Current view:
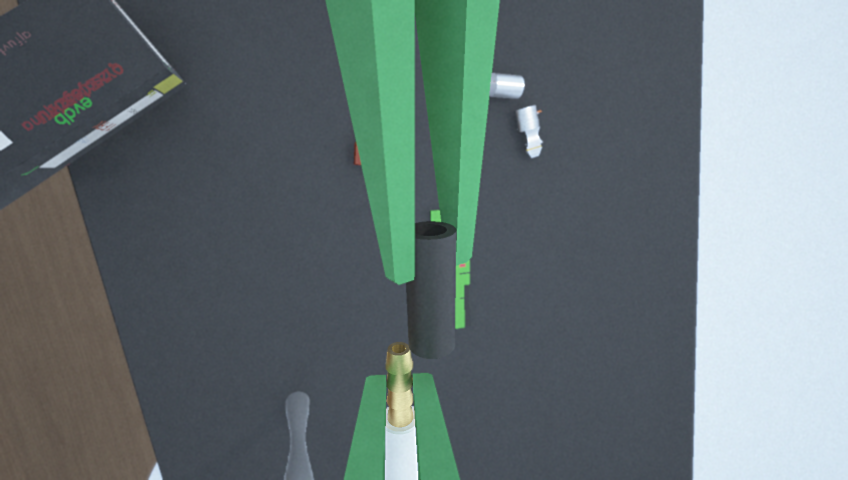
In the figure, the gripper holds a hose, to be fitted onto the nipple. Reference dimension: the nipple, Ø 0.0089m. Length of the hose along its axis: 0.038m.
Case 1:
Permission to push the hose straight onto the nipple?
No. Move the hose 10.4 mm left and 1.7 mm farther from the camera. Then guide it straight on.

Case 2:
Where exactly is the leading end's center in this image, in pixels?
(431, 344)

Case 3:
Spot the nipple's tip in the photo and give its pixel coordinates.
(398, 348)

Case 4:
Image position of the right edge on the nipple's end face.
(409, 348)

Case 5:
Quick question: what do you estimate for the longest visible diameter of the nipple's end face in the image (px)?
22 px

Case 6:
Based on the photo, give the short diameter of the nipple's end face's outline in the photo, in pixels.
14 px

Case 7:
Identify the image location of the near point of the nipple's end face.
(398, 355)

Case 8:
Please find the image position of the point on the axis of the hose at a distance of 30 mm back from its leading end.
(430, 256)

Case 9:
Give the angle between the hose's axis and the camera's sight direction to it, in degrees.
53.2°

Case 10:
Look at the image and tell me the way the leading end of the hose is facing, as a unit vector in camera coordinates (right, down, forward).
[0.02, 0.93, 0.38]

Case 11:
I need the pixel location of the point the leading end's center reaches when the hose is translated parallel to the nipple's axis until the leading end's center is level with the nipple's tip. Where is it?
(431, 351)

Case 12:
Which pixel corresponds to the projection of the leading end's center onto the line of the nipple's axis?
(398, 341)
